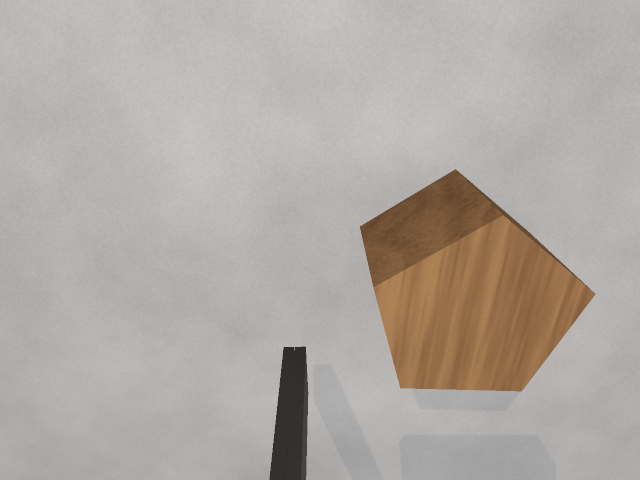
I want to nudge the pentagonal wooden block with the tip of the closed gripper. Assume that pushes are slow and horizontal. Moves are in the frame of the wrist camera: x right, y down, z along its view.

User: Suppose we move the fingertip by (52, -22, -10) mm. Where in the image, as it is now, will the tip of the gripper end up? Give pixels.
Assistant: (463, 306)

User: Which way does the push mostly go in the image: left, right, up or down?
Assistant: right

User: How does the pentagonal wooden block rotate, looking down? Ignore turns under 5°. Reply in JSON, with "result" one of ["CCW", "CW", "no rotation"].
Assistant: {"result": "CCW"}

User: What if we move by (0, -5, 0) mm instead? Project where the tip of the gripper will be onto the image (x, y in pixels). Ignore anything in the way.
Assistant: (296, 354)

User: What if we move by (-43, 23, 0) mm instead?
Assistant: (167, 437)

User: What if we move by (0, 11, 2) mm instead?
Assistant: (295, 398)

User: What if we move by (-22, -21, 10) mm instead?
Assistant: (235, 300)

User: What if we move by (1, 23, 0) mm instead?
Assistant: (300, 439)

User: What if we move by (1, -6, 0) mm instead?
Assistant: (300, 351)
